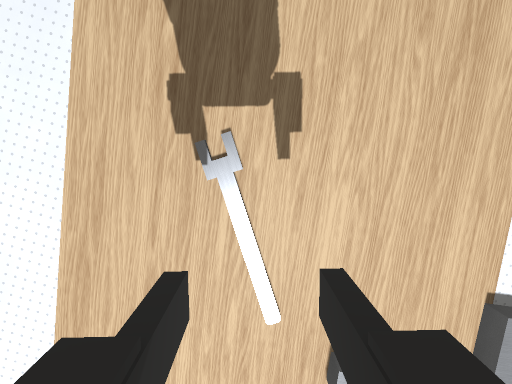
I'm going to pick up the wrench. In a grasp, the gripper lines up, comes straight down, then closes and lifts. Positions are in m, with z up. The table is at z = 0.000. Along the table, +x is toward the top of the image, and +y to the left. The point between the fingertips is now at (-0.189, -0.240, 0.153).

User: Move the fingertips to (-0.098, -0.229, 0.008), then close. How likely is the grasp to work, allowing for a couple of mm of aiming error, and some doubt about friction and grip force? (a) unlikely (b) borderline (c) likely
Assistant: b

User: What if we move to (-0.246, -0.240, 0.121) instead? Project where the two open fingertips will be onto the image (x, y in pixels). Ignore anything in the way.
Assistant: (202, 368) and (305, 366)

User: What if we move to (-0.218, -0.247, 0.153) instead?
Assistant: (206, 356) and (333, 353)

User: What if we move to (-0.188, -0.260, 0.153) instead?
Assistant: (235, 291) and (365, 288)

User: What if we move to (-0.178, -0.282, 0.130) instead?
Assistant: (281, 254) and (393, 252)

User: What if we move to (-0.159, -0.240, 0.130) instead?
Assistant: (196, 217) and (311, 215)

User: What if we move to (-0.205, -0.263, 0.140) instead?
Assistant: (242, 315) and (360, 312)

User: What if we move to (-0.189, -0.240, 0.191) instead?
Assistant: (165, 345) and (343, 342)
